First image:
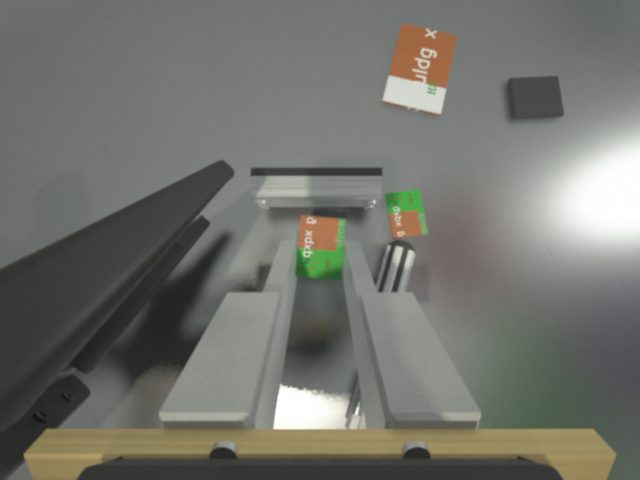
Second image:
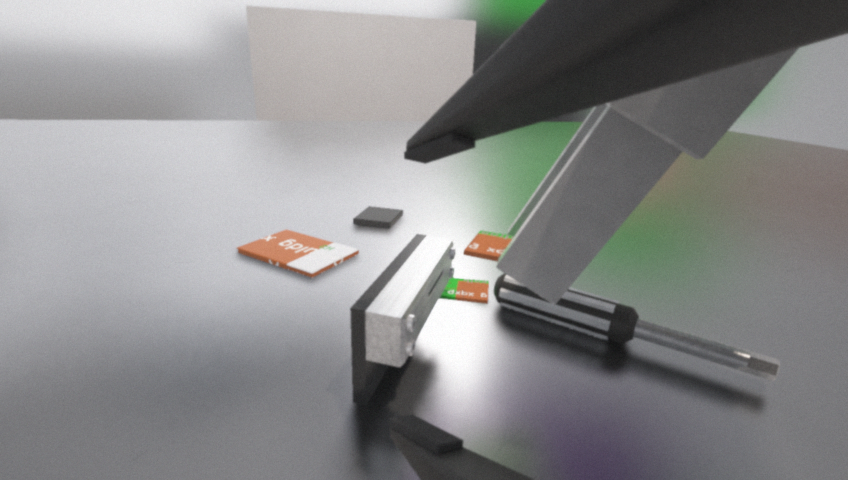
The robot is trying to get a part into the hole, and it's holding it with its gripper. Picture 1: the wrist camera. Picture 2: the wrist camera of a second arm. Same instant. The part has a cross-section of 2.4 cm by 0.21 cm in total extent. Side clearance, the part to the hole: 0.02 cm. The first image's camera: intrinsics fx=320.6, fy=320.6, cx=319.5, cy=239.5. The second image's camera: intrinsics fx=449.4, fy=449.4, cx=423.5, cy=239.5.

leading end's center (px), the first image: (323, 217)
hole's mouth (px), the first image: (325, 202)
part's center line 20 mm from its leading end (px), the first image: (320, 254)
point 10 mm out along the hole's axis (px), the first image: (325, 219)
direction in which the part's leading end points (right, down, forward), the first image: [0.09, -0.99, 0.13]
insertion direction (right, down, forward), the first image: [0.00, -0.99, 0.14]
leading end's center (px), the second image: (471, 241)
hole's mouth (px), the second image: (436, 283)
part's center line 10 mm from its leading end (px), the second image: (496, 246)
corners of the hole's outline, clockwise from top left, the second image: (443, 269), (443, 274), (428, 299), (428, 293)
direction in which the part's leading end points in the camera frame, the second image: [-0.93, -0.17, 0.33]
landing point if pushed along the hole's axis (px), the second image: (438, 237)
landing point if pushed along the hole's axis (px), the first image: (323, 192)

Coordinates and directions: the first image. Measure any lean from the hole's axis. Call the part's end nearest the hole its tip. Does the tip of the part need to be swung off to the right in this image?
No.

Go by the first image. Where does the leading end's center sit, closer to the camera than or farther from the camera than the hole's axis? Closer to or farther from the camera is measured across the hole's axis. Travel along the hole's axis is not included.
closer
